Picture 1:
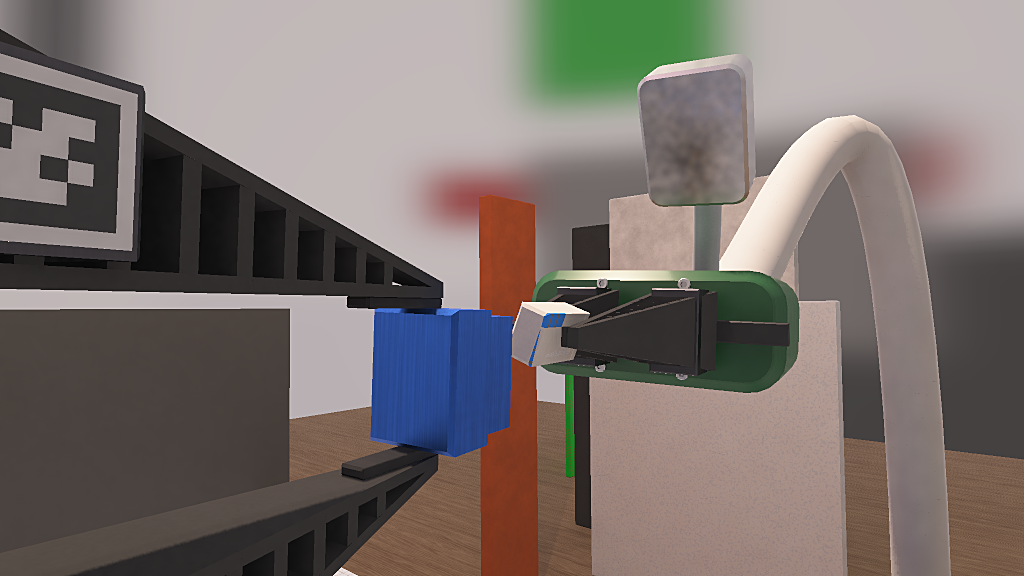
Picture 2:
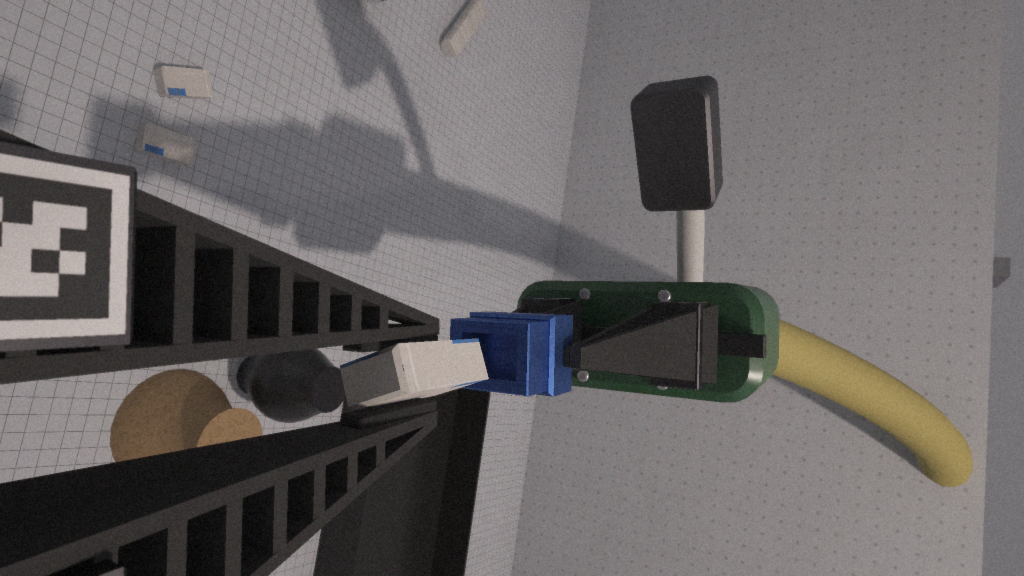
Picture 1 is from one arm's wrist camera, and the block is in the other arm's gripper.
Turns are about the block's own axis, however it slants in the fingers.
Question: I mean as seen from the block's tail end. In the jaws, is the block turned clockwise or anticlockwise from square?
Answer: Anticlockwise
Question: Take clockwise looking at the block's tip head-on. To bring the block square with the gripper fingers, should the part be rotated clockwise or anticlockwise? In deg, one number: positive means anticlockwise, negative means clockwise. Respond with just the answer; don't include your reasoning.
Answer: 20
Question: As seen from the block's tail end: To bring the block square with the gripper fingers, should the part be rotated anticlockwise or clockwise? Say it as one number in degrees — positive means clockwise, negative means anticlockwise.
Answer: 20
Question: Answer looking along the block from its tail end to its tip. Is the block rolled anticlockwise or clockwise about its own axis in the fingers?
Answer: Anticlockwise
